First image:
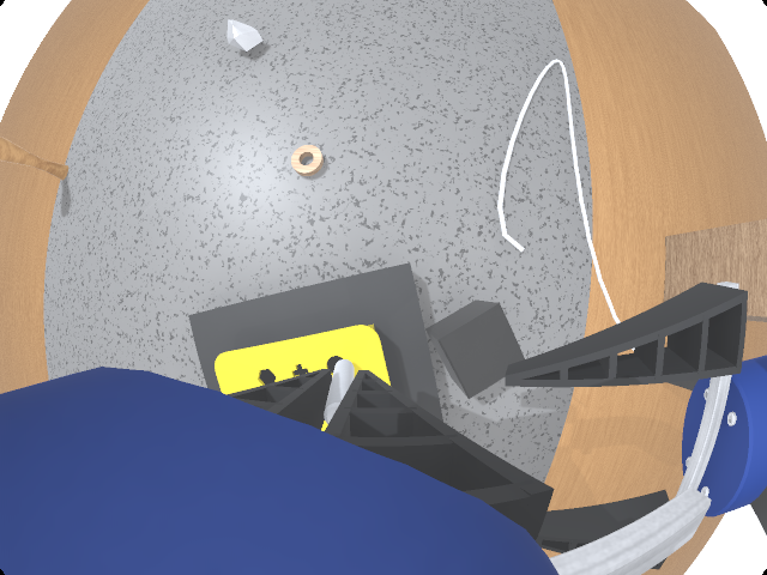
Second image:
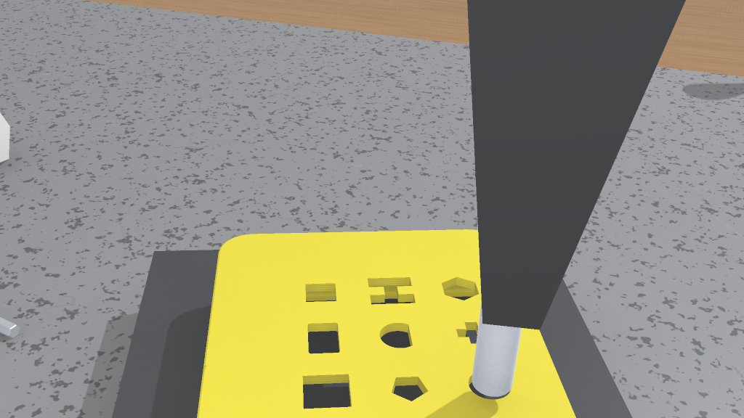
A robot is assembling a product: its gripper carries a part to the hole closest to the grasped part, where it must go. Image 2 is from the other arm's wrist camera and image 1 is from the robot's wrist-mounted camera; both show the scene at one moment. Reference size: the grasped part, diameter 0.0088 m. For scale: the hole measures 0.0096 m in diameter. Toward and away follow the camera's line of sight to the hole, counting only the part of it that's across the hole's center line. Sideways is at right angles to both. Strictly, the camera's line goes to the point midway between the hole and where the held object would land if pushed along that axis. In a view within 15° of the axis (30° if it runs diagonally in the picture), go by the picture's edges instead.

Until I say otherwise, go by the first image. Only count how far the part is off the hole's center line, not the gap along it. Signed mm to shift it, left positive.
4 mm

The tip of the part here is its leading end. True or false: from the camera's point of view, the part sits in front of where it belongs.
True

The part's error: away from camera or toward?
Toward the camera.

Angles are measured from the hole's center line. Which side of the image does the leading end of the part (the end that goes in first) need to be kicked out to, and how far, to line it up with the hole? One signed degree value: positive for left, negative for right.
-4°

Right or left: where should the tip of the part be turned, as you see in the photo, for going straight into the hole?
right
